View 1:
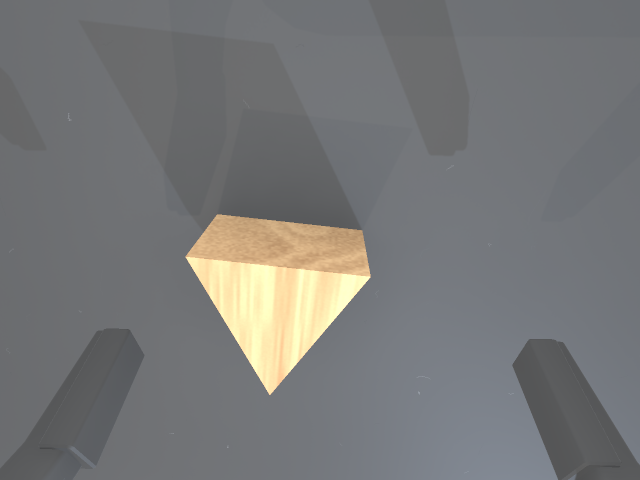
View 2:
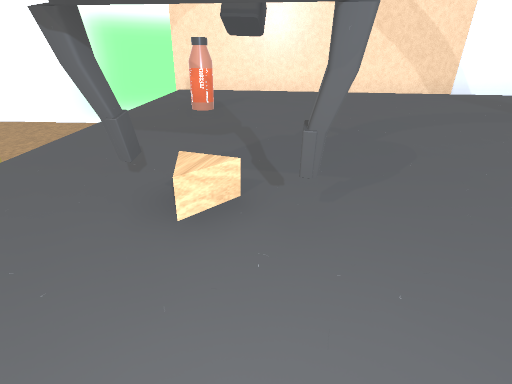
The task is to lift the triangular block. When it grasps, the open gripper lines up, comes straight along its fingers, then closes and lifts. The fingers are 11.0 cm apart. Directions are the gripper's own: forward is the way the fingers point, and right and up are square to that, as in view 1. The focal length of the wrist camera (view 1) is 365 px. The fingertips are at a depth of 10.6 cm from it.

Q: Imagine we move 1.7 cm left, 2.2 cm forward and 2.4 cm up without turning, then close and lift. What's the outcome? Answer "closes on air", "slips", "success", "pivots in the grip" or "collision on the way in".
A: success
